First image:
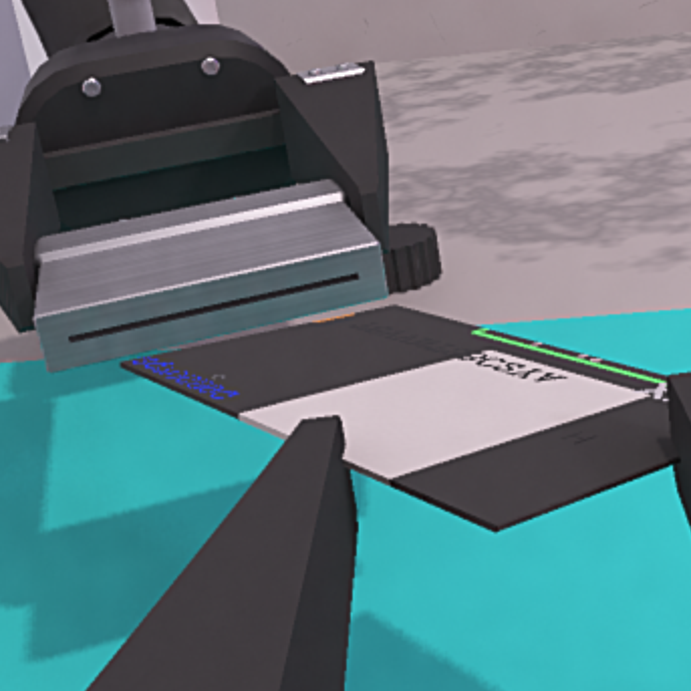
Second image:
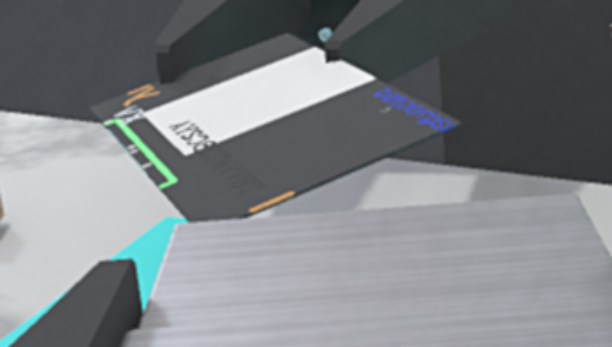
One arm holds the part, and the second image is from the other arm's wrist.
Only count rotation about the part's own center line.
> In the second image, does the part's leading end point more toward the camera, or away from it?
Toward
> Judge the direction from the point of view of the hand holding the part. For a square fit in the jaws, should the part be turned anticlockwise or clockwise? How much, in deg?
8° anticlockwise
